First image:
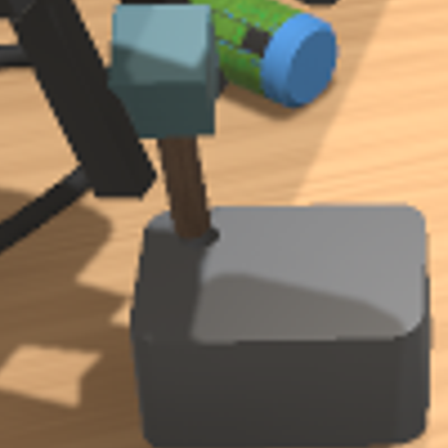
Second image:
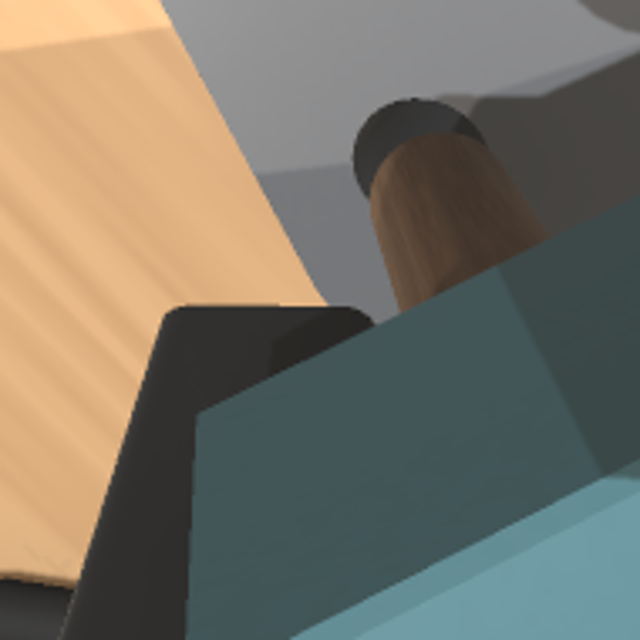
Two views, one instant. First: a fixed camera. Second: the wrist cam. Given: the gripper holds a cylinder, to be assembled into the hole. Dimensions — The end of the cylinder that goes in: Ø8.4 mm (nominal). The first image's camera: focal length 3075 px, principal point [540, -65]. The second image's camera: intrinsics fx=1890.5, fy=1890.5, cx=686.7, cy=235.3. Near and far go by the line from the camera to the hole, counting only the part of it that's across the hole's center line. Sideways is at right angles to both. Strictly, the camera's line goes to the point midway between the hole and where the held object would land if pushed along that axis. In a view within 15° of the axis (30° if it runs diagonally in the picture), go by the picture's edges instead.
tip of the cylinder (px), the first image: [191, 222]
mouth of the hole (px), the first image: [199, 235]
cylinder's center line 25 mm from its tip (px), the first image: [180, 160]
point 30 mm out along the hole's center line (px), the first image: [188, 125]
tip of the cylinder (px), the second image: [441, 202]
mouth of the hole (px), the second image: [422, 165]
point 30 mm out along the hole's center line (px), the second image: [278, 396]
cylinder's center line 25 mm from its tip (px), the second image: [499, 323]
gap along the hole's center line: 5.4 mm
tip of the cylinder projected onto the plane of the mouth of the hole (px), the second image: [460, 168]
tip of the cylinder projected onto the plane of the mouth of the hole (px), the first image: [193, 242]
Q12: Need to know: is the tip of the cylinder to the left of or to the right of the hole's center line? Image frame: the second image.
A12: right
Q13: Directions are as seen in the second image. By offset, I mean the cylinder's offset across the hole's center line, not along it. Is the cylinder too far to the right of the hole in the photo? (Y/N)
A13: Y
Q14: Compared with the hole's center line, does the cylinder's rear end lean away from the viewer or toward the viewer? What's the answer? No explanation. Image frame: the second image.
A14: toward
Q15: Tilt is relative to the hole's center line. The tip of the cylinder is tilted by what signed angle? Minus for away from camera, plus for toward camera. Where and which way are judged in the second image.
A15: -18°
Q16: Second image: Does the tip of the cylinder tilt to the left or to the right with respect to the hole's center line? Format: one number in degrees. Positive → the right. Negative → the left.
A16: -11
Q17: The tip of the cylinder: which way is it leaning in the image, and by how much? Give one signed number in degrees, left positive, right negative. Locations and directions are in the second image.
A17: 11°
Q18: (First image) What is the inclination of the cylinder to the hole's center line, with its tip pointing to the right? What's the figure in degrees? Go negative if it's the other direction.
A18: 2
